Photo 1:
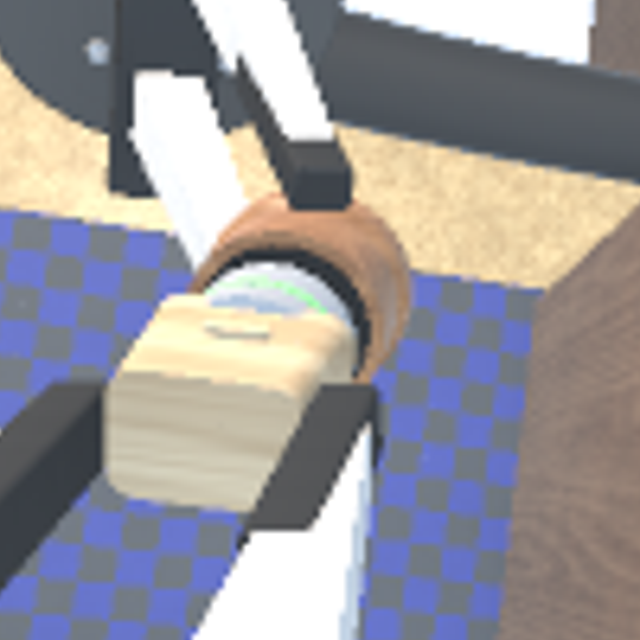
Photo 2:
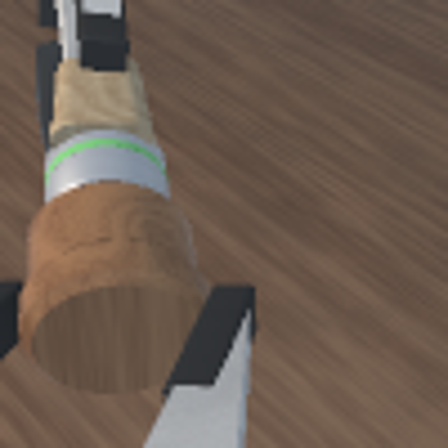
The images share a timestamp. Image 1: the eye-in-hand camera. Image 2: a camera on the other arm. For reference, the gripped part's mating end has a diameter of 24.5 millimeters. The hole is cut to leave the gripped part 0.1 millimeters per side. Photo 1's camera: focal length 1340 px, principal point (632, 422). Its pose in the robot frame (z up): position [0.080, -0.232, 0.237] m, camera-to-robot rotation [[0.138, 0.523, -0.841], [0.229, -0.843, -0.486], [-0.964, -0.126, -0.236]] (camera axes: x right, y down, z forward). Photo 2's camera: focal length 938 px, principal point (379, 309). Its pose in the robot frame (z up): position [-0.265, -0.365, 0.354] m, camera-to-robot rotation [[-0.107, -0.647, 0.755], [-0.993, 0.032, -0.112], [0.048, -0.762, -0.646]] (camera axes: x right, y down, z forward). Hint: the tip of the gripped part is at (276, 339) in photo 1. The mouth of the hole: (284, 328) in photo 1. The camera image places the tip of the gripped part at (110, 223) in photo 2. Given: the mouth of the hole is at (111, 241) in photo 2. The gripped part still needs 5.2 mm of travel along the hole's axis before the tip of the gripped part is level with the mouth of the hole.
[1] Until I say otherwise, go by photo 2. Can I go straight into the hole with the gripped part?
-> Yes. It's lined up and straight, so guide it straight in.
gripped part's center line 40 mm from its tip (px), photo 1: (204, 442)
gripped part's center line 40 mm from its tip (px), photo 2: (101, 103)
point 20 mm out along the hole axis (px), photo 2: (106, 176)
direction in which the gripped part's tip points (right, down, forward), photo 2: [0.23, 0.74, -0.63]
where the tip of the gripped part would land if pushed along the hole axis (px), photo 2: (111, 241)
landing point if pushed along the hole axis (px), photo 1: (284, 328)
